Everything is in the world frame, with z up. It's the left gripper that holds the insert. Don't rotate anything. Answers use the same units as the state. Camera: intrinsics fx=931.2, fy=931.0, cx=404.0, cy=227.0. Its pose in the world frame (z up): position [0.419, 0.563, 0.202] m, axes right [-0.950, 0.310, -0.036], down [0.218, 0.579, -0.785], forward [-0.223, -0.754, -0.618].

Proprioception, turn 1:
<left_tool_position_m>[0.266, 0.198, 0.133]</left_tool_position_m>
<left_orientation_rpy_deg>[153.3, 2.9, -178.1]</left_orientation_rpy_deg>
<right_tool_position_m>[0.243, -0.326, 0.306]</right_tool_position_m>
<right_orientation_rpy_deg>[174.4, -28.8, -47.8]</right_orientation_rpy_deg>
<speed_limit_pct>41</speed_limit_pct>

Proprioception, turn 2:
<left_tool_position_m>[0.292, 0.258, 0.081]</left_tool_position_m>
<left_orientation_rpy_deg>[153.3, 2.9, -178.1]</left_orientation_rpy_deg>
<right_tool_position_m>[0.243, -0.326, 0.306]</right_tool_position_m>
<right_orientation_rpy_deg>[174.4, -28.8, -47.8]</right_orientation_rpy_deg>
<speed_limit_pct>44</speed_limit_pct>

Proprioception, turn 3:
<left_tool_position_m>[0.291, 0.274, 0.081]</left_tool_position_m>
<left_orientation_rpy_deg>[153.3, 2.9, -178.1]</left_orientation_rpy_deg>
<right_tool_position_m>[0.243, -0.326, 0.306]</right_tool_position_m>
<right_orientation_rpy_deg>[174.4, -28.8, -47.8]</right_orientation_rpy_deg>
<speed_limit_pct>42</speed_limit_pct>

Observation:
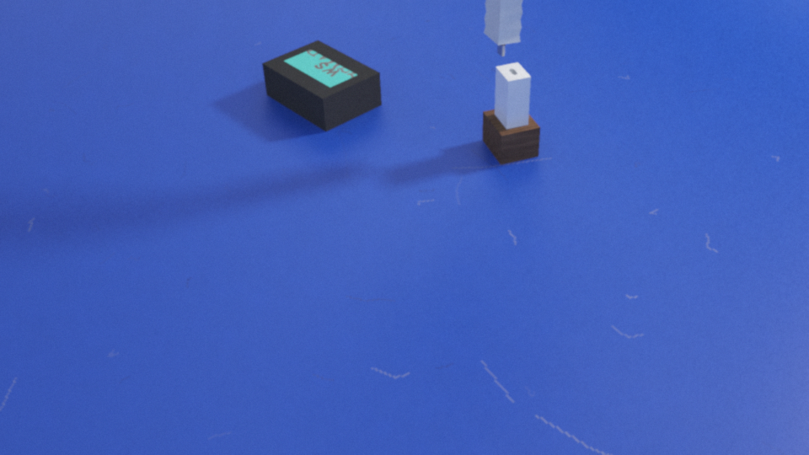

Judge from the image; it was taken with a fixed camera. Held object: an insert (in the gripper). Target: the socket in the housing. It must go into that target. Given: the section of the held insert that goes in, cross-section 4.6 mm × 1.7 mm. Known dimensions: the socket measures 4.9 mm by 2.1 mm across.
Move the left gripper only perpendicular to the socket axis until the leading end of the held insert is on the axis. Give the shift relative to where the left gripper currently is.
[-0.001, 0.009, 0.000]
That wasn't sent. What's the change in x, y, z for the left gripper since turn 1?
[0.025, 0.076, -0.052]
